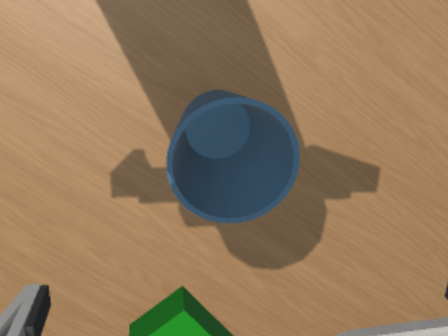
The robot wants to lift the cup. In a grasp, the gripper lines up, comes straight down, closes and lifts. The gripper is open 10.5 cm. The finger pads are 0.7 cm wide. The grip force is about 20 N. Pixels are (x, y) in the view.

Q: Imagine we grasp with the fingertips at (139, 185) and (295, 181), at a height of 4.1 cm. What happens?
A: It slips out as the fingers close.
